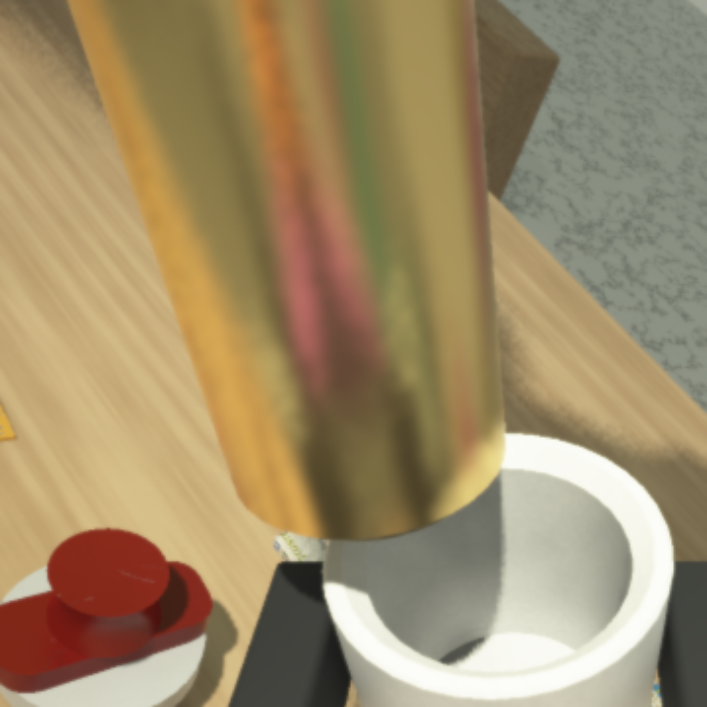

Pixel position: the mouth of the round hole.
(498, 545)
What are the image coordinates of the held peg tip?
(375, 469)
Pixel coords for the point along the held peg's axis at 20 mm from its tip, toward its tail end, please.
(333, 260)
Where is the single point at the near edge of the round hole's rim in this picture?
(521, 656)
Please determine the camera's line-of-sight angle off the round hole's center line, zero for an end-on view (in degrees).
42
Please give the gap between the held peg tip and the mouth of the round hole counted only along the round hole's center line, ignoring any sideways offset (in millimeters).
7
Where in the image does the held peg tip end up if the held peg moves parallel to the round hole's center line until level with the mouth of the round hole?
(386, 520)
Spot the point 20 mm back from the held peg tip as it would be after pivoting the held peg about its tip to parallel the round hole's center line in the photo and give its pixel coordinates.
(333, 275)
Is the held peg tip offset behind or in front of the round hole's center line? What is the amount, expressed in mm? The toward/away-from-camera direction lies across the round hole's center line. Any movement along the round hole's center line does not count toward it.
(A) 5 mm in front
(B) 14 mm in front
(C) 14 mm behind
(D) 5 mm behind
D
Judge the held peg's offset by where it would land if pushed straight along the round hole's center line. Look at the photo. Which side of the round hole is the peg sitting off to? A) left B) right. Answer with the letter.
A
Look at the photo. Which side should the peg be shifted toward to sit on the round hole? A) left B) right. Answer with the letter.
B
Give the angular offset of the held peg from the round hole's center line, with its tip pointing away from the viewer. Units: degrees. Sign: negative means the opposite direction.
-7
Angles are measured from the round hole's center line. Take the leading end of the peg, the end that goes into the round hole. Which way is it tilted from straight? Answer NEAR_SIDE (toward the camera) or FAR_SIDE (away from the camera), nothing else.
NEAR_SIDE
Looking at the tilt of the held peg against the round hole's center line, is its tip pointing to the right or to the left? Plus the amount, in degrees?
0°
